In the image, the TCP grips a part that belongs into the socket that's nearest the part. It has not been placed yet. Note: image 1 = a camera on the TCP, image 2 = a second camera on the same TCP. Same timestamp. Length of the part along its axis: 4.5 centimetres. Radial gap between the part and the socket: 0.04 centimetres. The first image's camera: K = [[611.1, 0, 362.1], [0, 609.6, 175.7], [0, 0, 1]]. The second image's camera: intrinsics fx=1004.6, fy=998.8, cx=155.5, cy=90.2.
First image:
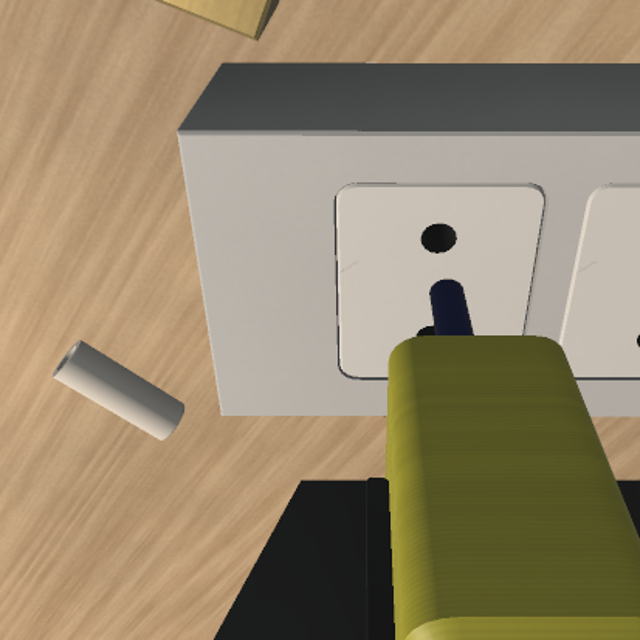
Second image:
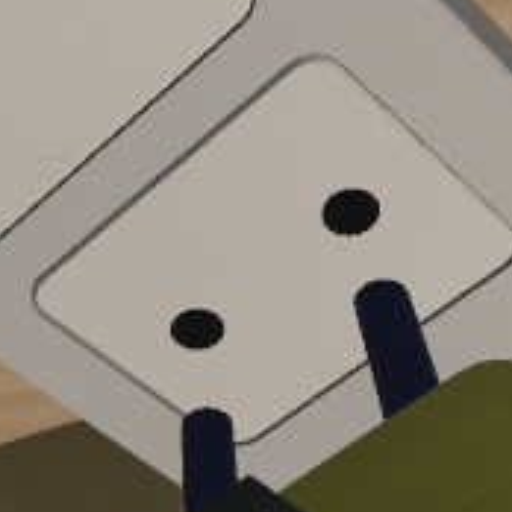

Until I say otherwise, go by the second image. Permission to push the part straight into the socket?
Yes. It's lined up and straight, so push it straight in.
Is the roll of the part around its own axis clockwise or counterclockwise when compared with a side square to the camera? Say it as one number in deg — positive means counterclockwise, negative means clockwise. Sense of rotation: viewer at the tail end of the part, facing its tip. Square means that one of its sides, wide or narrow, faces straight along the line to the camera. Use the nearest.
34.9
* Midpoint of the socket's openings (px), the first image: [435, 290]
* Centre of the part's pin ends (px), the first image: [441, 345]
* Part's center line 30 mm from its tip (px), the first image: [478, 579]
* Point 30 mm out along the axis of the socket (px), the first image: [463, 467]
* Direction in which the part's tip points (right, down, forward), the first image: [0.00, -0.47, 0.88]
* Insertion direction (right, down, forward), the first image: [0.00, -0.47, 0.88]
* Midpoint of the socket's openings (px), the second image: [271, 273]
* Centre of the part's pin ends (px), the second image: [290, 361]
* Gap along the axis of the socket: 11.4 mm
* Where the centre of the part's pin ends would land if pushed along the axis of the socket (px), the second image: [275, 273]
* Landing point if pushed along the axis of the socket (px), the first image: [433, 291]
